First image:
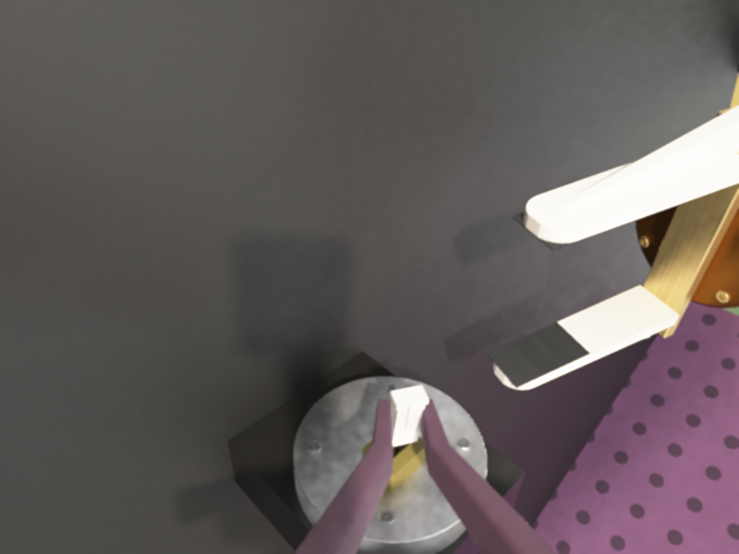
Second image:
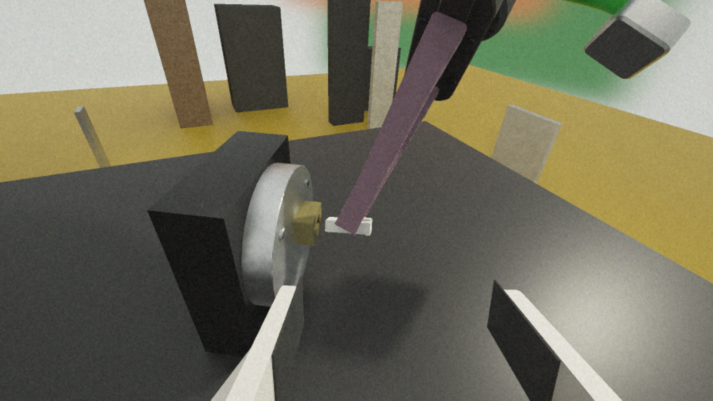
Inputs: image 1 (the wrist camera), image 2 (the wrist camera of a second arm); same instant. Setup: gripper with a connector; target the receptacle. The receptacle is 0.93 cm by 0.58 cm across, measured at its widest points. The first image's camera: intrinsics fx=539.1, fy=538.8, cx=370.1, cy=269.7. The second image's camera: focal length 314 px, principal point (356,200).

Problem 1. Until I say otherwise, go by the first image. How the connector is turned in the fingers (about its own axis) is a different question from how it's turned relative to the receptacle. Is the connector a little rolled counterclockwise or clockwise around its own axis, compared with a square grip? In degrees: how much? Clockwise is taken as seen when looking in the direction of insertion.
Counterclockwise, 17 degrees
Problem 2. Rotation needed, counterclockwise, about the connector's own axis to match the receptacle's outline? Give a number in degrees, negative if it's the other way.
+27
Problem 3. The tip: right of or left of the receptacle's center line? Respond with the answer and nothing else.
Right
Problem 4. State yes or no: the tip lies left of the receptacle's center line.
No
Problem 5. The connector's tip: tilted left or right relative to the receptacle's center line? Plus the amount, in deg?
Left, 3 degrees
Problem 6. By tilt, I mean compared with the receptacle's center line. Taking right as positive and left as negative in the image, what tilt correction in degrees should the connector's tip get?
3°
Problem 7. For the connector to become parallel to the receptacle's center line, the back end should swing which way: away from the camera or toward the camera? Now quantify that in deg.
Away, 2 degrees
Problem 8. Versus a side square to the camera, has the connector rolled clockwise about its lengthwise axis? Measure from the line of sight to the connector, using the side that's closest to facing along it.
No
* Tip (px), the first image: (401,437)
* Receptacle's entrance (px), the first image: (395,446)
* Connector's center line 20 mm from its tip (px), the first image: (409,399)
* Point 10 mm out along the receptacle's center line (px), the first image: (396,427)
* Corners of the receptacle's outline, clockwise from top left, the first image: (379,448), (398,433), (410,443), (392,459)
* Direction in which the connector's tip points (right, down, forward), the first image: [-0.08, 0.79, 0.60]
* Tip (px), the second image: (326,224)
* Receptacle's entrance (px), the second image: (317,223)
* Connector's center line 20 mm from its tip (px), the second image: (367,226)
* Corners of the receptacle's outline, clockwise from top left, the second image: (319,213), (319,222), (315,234), (315,224)
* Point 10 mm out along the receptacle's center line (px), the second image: (337,225)
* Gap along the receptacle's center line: 5 mm
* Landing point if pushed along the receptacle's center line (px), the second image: (316,223)
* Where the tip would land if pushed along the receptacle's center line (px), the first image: (400,446)
